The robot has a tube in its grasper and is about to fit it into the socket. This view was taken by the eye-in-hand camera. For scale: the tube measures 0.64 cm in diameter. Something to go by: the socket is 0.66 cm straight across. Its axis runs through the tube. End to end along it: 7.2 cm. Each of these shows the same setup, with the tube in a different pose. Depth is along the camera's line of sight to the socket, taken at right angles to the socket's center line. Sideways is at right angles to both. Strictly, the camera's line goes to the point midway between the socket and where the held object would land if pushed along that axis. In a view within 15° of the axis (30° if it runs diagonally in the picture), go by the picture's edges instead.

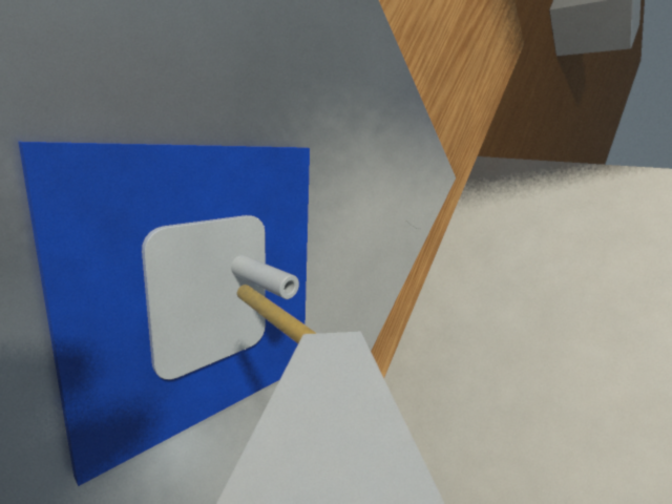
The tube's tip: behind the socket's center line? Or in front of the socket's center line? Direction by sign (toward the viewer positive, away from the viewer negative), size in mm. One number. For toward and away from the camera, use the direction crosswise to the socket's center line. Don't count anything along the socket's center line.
+30.6

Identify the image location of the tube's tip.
(243, 291)

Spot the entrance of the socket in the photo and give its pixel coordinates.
(290, 287)

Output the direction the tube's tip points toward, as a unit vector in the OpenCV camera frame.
[-0.63, -0.25, 0.73]

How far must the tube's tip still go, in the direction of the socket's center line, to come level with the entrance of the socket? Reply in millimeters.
6.9 mm

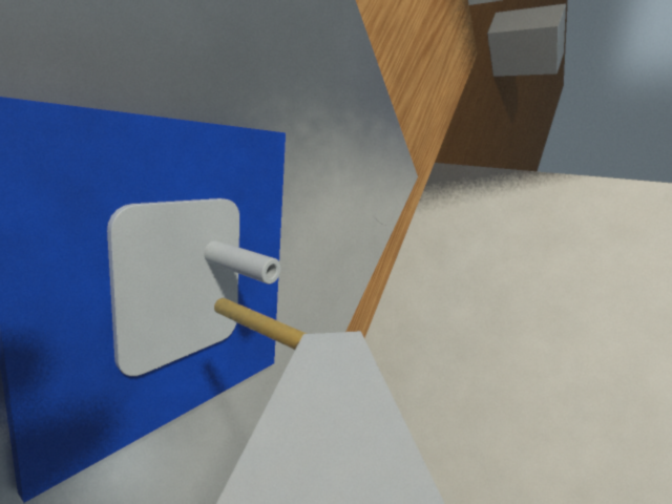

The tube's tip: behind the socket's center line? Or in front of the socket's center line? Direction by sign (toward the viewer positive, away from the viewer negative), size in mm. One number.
+25.0

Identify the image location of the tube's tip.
(220, 305)

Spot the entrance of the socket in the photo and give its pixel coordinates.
(272, 271)

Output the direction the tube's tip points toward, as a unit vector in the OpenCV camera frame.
[-0.77, -0.17, 0.61]

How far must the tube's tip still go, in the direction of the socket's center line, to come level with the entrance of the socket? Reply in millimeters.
3.7 mm

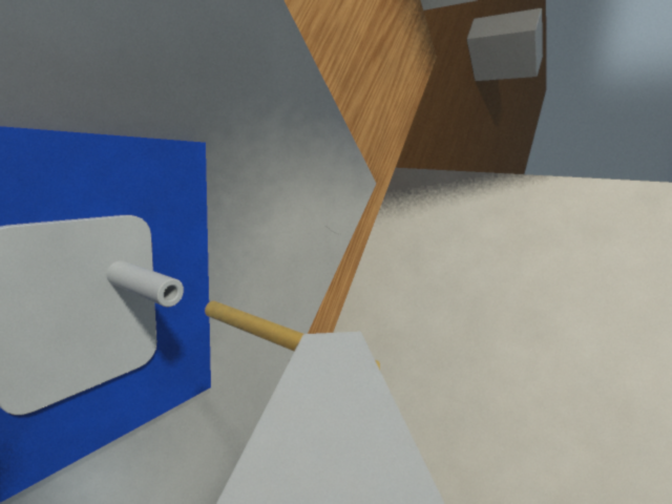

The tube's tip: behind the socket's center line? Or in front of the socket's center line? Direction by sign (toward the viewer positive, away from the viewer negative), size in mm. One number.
0.0

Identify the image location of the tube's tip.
(211, 308)

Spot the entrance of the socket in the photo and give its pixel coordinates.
(171, 293)

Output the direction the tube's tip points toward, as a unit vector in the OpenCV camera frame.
[-0.82, -0.16, 0.55]

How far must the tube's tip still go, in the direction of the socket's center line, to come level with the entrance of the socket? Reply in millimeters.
26.8 mm

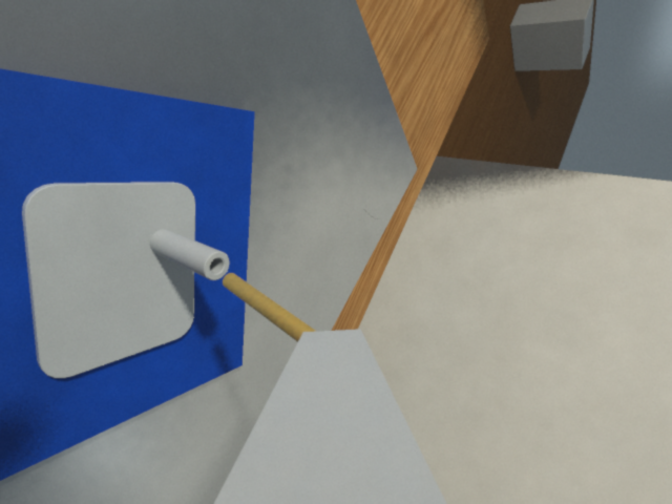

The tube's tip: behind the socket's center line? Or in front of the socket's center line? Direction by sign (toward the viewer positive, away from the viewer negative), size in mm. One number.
-2.6

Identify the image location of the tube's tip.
(229, 280)

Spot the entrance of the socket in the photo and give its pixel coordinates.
(217, 266)

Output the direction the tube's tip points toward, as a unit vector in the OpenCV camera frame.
[-0.71, -0.33, 0.62]

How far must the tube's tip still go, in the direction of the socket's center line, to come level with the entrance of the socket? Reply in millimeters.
7.2 mm

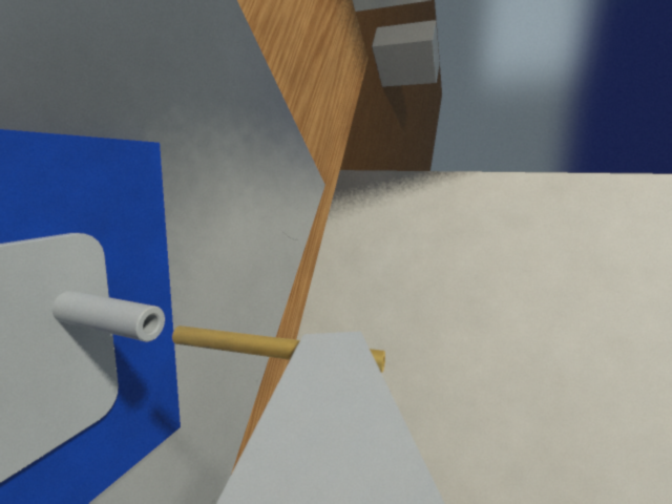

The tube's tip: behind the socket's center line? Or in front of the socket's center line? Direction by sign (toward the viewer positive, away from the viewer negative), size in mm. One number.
-5.1

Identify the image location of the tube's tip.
(178, 334)

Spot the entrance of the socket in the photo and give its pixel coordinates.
(151, 324)

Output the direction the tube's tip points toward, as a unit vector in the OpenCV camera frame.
[-0.96, -0.04, 0.28]

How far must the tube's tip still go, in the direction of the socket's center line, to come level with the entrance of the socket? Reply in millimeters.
8.2 mm

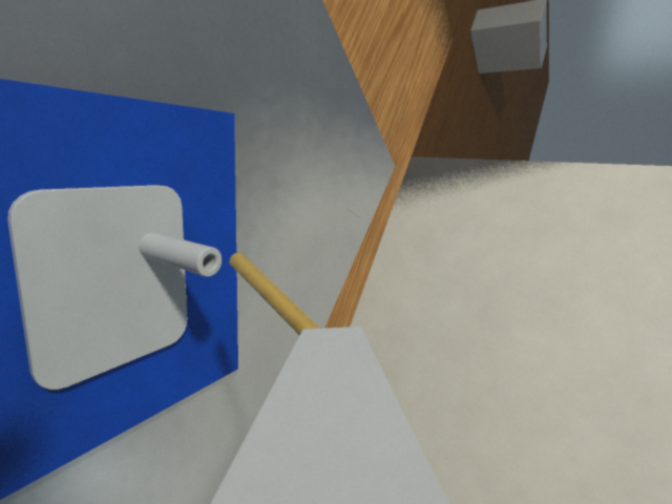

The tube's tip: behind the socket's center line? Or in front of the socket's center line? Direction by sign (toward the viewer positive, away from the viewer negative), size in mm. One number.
-1.7

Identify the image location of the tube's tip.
(236, 259)

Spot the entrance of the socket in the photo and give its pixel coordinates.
(210, 262)

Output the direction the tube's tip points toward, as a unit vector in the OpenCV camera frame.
[-0.65, -0.47, 0.60]

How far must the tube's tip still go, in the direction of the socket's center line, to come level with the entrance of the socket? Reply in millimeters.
12.4 mm

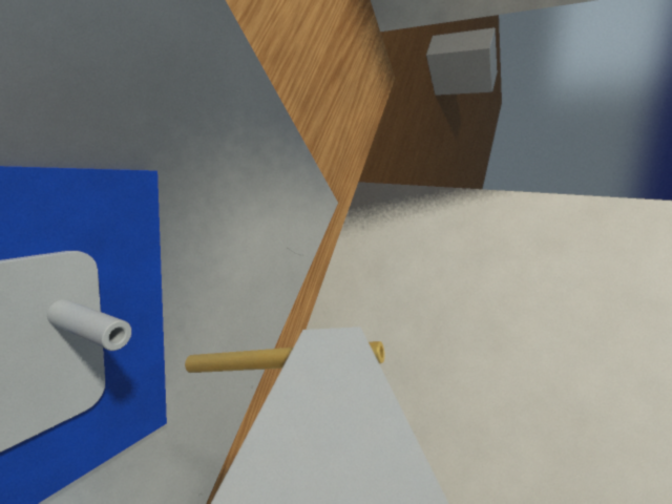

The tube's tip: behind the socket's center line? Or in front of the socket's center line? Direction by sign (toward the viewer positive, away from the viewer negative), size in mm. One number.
-3.4

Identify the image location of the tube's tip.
(191, 363)

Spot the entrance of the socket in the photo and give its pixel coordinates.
(117, 335)

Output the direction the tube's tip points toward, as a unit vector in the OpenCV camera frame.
[-0.91, 0.17, 0.38]

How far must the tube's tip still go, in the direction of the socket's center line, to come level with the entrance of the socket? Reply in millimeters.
39.8 mm

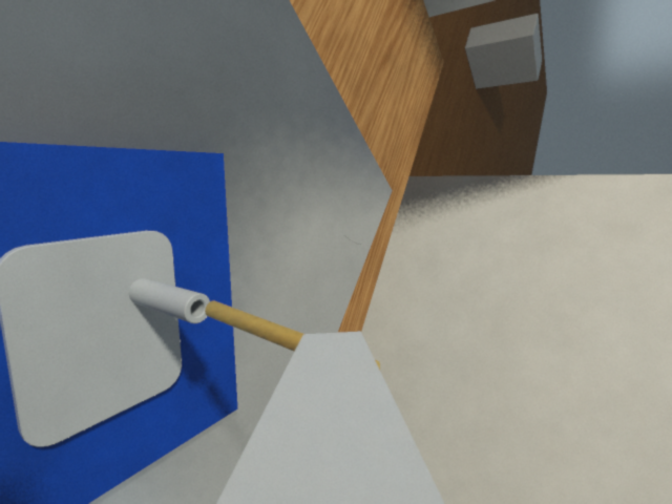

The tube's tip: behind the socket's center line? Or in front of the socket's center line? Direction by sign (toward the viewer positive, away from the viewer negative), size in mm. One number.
+1.1

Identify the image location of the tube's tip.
(211, 308)

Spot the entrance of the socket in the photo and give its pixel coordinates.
(198, 308)

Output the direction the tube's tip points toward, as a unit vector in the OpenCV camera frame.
[-0.82, -0.16, 0.55]

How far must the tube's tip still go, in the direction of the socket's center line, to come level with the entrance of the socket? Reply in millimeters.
9.0 mm
